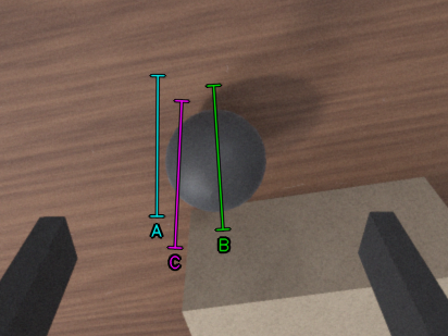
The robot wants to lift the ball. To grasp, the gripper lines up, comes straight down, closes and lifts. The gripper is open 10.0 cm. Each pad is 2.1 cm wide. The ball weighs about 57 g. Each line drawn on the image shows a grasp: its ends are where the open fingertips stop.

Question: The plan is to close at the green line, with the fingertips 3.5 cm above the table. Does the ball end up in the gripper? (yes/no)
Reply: yes
